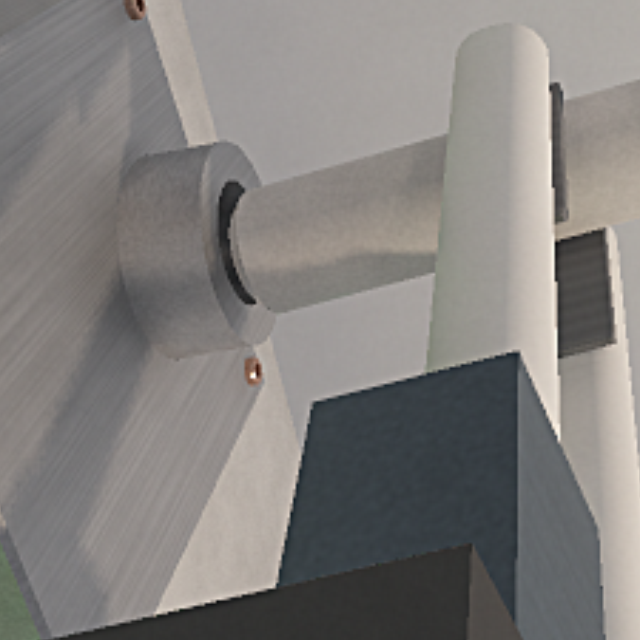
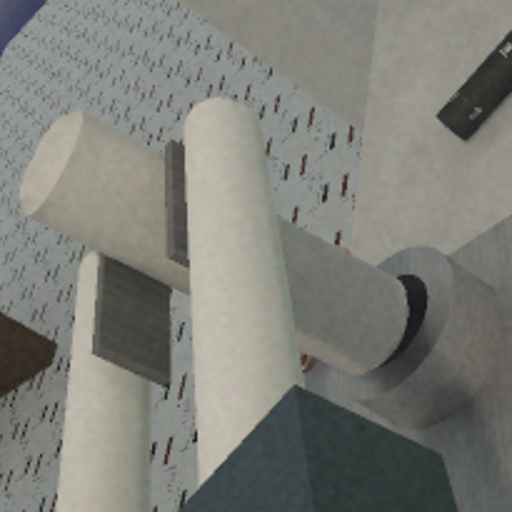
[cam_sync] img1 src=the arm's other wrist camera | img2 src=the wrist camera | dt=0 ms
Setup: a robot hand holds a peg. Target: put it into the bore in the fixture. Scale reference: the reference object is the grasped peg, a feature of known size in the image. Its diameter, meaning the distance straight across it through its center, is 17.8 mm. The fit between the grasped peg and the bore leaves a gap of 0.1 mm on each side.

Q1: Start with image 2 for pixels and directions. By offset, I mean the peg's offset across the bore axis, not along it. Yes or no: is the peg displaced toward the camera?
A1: Yes
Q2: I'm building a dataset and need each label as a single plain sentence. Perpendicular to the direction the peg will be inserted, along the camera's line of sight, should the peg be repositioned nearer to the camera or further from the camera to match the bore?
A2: It should be repositioned further from the camera.
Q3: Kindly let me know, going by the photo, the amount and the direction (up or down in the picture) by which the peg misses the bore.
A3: Down, 2.1 mm
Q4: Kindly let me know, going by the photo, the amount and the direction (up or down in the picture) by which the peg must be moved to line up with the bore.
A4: Up, 2.1 mm
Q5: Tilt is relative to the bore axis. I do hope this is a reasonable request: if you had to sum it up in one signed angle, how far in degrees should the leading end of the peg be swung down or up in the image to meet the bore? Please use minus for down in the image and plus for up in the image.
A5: -5°
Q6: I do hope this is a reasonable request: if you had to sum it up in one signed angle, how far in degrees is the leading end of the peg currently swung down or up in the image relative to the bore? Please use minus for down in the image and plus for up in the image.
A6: +5°
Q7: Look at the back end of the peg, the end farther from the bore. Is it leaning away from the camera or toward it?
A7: Away
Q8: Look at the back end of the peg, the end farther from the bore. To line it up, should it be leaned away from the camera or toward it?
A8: Toward it
